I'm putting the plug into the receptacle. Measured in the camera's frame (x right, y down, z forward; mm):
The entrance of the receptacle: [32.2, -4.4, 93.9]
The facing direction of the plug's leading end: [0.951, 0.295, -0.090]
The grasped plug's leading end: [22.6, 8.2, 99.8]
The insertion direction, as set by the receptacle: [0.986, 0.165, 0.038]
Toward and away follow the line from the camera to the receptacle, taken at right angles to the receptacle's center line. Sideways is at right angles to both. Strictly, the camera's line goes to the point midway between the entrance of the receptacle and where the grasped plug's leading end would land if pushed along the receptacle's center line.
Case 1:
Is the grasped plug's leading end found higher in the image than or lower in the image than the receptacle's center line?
lower
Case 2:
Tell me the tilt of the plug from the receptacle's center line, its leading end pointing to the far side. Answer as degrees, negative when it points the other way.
-8
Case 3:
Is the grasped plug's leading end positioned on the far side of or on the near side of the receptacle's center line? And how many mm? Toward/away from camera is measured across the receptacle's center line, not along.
far side, 6 mm
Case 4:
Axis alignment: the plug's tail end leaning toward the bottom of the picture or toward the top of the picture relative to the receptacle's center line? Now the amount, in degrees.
up, 7°
